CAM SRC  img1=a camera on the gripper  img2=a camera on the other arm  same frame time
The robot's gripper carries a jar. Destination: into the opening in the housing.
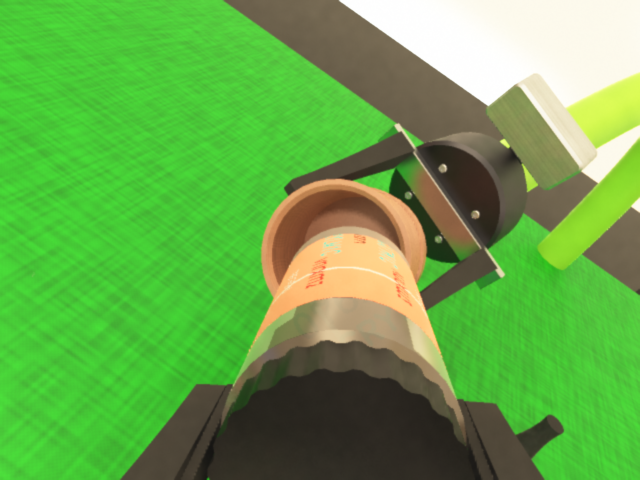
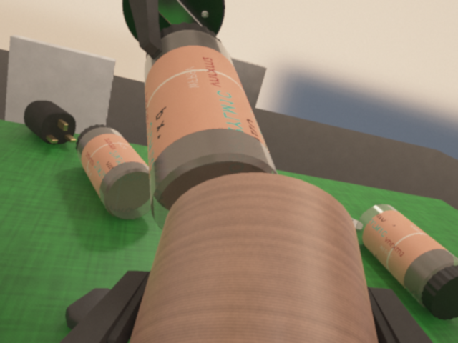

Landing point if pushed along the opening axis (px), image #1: x=356, y=284
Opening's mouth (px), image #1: x=333, y=256
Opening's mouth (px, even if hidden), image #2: x=258, y=242
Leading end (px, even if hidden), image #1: x=349, y=287
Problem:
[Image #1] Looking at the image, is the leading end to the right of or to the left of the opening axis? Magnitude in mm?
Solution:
Right, 10.2 mm
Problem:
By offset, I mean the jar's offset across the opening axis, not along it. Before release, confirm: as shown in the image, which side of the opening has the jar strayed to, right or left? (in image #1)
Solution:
Right
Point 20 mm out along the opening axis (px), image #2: x=260, y=202
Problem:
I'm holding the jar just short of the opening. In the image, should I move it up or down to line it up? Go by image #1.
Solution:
up
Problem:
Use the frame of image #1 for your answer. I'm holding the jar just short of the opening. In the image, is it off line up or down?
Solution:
down
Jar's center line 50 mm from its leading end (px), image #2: x=201, y=129
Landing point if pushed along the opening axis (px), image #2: x=214, y=237
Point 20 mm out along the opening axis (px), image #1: x=321, y=258
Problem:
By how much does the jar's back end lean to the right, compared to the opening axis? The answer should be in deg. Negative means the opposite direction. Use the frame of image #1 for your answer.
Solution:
+11
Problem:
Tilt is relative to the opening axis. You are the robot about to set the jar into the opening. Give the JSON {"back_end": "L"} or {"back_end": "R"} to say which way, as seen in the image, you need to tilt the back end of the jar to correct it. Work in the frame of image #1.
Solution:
{"back_end": "L"}
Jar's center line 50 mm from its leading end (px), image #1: x=346, y=337
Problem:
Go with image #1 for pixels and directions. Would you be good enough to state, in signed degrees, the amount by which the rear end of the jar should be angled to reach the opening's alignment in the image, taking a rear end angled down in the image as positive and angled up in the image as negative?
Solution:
-12°
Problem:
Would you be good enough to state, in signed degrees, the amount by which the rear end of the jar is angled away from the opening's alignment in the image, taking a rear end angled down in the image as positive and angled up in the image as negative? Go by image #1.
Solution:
+12°
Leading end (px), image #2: x=219, y=207
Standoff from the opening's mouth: 14.4 mm
